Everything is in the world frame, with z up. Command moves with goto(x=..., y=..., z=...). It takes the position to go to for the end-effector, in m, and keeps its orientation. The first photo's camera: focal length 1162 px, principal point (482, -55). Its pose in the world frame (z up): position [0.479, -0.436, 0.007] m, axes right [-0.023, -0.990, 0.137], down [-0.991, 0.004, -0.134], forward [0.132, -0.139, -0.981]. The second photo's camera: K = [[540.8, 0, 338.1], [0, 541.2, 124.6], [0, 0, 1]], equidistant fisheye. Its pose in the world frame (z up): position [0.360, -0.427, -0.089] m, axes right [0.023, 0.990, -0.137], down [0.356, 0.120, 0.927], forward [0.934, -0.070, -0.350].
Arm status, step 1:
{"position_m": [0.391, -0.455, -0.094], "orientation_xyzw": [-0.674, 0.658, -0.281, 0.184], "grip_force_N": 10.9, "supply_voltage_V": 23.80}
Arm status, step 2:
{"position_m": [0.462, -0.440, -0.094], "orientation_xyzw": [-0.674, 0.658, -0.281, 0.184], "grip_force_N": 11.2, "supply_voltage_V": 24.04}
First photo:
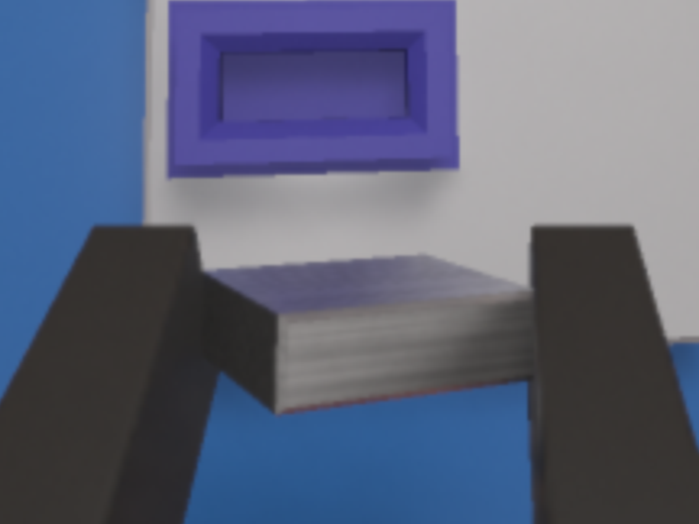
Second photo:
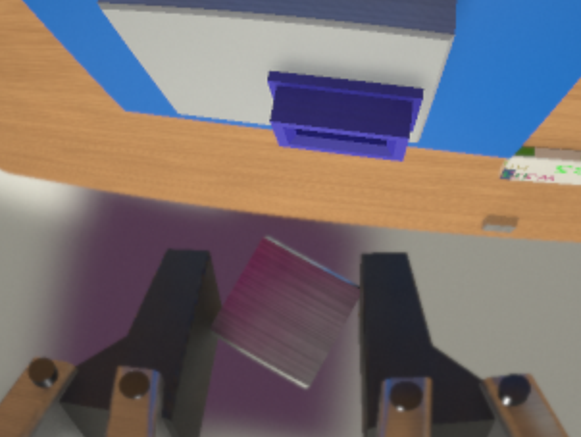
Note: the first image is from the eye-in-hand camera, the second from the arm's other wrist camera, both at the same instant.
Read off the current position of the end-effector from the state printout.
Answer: [0.462, -0.440, -0.094]

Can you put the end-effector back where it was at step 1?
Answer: goto(x=0.391, y=-0.455, z=-0.094)
